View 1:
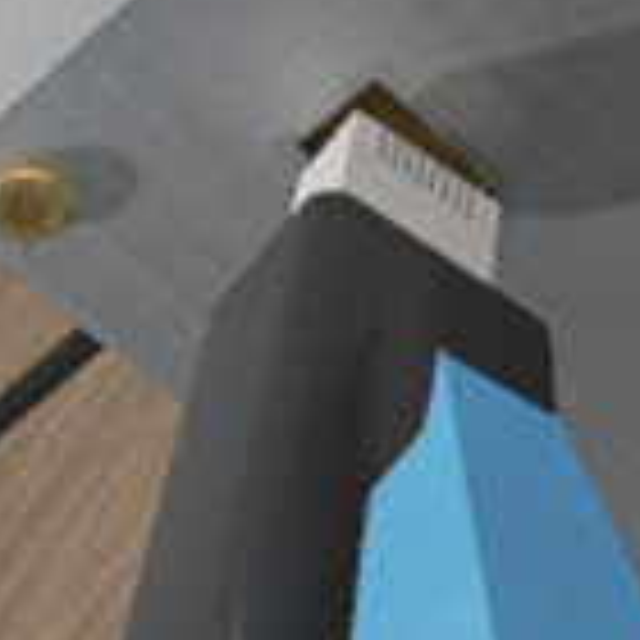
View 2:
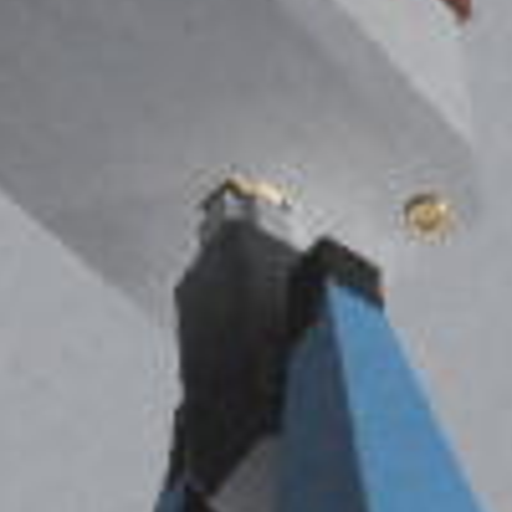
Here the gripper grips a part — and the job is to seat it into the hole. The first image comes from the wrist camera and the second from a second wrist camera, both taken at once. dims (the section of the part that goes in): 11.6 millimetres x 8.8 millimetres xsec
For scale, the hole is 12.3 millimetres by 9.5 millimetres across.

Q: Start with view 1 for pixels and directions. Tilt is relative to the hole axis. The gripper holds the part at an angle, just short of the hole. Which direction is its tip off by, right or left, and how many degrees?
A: Right, 9 degrees
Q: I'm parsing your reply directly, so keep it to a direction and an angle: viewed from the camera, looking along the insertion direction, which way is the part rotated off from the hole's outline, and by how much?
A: counterclockwise 12°
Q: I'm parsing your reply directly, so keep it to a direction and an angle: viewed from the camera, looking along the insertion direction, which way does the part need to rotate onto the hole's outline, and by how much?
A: clockwise 12°
